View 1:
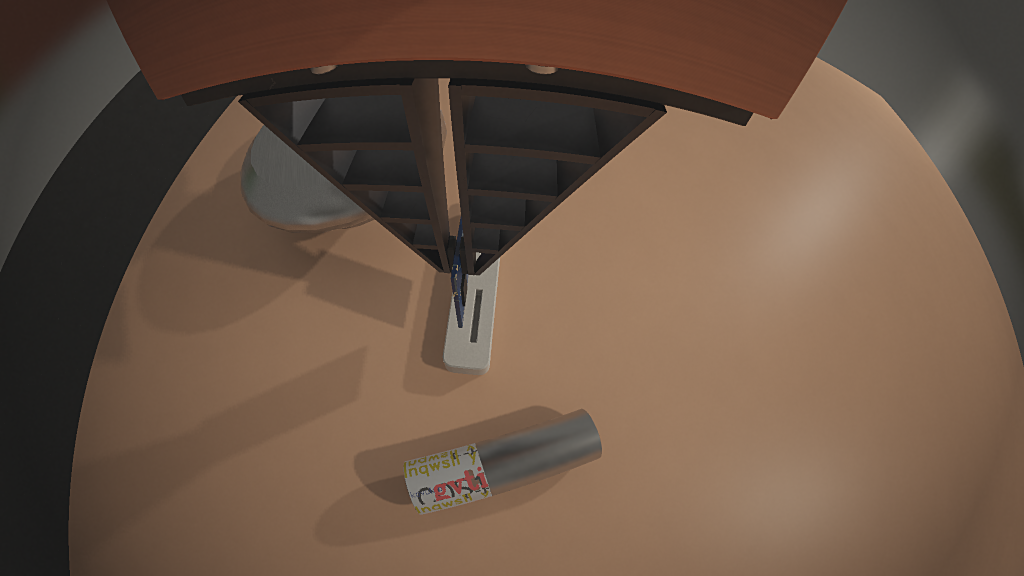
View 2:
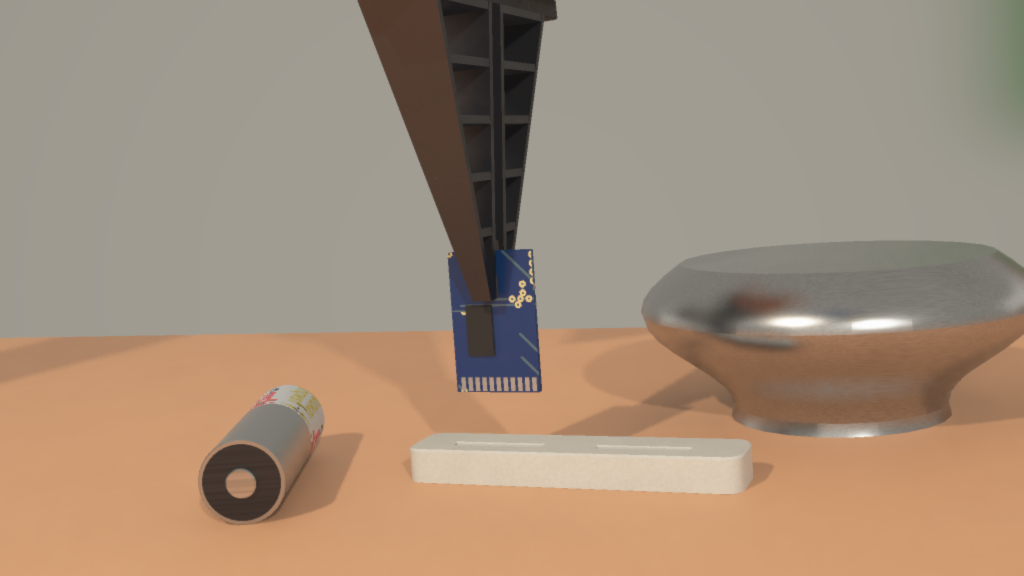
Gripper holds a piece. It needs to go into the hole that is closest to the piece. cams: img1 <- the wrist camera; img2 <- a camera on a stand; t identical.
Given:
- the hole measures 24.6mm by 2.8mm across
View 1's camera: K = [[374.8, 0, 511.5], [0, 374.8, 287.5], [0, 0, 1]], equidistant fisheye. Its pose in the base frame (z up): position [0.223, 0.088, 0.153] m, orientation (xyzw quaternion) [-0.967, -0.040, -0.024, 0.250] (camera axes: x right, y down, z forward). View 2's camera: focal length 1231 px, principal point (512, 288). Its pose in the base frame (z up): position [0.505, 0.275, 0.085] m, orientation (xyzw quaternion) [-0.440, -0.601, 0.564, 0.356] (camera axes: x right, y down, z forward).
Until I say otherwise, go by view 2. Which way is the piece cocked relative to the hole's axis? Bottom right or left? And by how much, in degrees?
0°
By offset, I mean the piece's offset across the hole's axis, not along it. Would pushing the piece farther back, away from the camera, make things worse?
Yes
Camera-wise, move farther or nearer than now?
Nearer
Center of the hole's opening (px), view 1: (476, 314)
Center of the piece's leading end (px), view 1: (463, 300)
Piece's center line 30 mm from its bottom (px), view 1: (459, 258)
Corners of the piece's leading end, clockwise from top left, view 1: (465, 274), (469, 275), (462, 328), (458, 327)
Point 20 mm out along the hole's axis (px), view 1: (475, 292)
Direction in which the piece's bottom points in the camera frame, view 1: [-0.07, 0.48, 0.87]
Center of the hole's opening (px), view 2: (497, 444)
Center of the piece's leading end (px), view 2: (499, 391)
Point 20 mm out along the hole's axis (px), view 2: (492, 369)
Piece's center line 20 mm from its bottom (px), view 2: (494, 317)
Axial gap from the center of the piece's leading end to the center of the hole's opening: 13 mm
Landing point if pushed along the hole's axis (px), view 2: (502, 440)
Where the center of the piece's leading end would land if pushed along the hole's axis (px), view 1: (465, 314)
